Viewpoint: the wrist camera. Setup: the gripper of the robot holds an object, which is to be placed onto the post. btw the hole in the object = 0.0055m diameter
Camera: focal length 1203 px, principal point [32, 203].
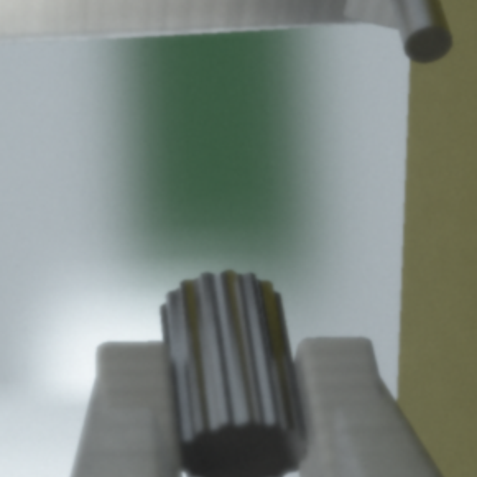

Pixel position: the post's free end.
[428, 44]

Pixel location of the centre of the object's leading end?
[220, 308]

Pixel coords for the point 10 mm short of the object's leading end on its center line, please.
[230, 381]

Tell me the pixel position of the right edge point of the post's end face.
[452, 40]

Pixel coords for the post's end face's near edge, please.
[426, 26]

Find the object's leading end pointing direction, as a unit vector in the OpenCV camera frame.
[-0.01, -0.74, 0.67]

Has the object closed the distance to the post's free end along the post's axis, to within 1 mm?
No

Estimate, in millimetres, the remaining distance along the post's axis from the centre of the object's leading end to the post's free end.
17 mm

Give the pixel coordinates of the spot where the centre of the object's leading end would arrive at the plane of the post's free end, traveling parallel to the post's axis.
[211, 201]

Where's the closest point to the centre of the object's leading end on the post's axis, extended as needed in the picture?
[460, 152]

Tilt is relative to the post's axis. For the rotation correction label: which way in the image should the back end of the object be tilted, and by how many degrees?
Left, 2.1°

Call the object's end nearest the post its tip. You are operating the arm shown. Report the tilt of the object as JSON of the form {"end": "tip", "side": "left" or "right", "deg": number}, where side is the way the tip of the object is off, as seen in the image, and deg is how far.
{"end": "tip", "side": "left", "deg": 2.1}

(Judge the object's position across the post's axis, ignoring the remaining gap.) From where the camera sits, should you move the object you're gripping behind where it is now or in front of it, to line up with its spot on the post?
In front

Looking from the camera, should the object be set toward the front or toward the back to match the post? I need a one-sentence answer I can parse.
It should be set toward the front.

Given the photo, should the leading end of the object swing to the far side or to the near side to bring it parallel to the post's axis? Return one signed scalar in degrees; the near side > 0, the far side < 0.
-2.7

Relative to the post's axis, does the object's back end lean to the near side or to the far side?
Far side
